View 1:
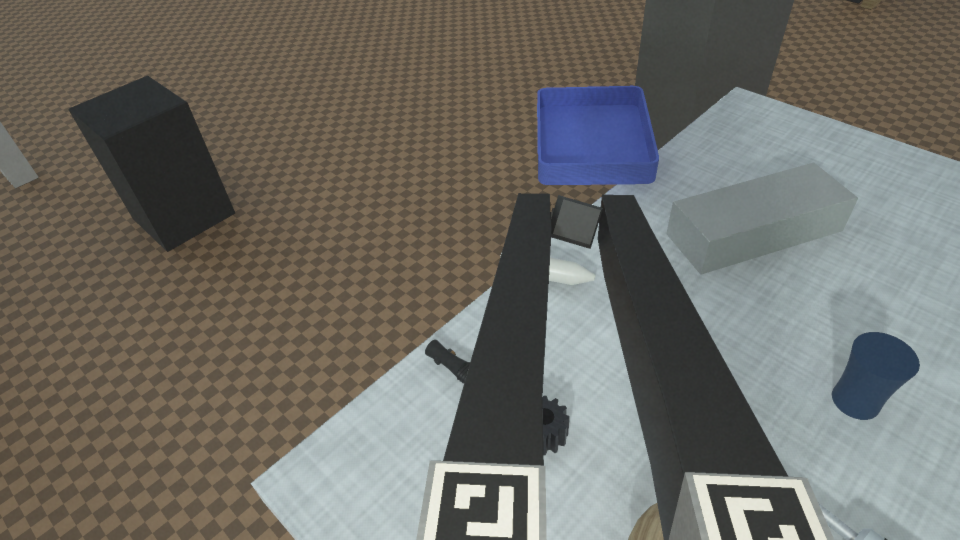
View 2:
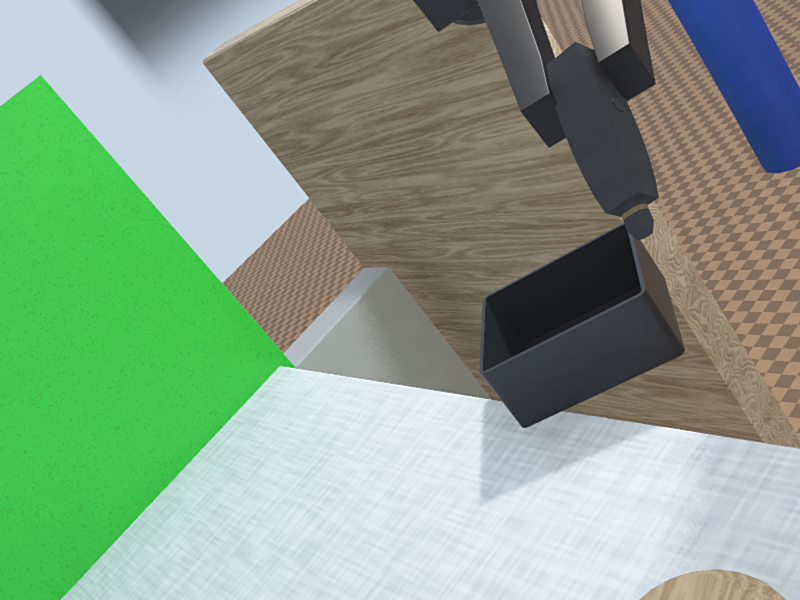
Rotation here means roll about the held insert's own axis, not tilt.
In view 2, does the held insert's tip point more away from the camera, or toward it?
Toward

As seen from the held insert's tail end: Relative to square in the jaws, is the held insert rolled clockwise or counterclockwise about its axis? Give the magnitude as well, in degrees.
Clockwise, 15°

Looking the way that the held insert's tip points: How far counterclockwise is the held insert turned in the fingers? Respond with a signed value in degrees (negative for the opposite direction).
-15
